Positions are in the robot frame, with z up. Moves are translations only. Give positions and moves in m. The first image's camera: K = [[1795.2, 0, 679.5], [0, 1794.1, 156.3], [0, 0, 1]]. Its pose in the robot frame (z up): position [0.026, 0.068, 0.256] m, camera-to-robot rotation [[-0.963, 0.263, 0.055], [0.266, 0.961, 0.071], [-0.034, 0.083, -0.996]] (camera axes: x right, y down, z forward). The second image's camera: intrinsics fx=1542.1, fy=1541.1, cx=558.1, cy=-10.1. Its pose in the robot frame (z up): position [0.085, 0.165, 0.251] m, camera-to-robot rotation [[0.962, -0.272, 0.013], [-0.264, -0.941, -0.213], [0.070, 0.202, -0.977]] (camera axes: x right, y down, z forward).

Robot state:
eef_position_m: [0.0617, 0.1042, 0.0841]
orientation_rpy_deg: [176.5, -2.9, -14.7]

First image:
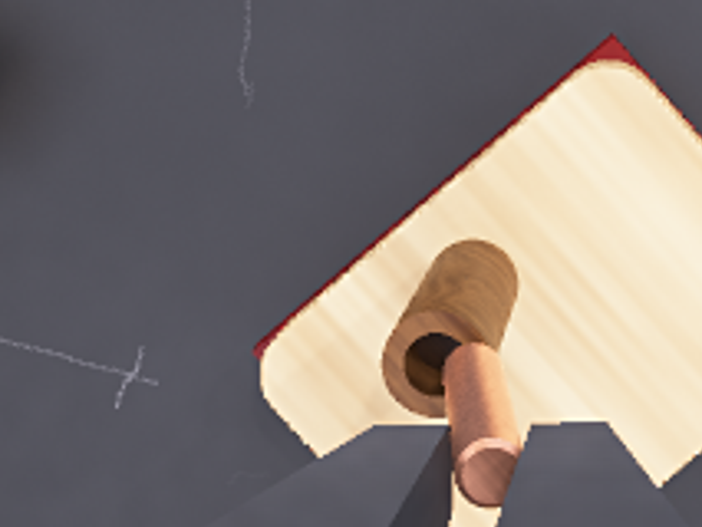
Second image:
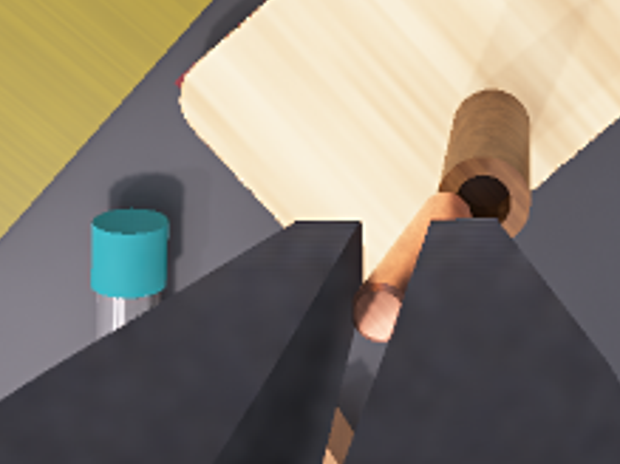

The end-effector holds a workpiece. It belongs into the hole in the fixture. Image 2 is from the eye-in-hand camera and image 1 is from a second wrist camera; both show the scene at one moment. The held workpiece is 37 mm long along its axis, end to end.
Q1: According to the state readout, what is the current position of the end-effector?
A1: [0.0617, 0.1042, 0.0841]
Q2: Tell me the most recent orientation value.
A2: [176.5, -2.9, -14.7]
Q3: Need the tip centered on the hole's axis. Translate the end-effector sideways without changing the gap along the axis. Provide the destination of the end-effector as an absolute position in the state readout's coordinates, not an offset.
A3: [0.0663, 0.1034, 0.0843]
